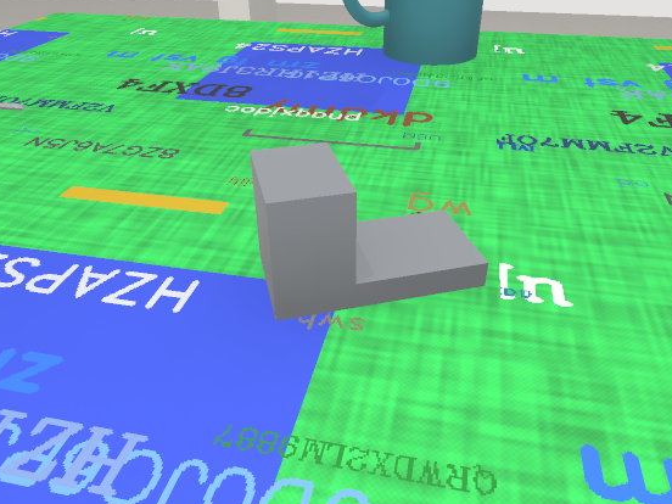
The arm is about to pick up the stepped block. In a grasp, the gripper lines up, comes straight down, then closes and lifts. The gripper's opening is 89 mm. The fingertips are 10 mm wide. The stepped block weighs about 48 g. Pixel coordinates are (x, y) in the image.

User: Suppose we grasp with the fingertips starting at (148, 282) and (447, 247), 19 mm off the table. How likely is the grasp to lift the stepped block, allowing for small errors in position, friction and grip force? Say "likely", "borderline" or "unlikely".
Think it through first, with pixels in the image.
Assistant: Way in: clear.
The fingers overlap it by 22 mm from their tips.
Width at the pads: 25 mm
Once gripped, the pads press on it head-on.
Weight: about 48 g
Center of mass: (333, 236), 20 mm horizontally from the middle of where it's gripped
The pads can hold that.
Answer: likely
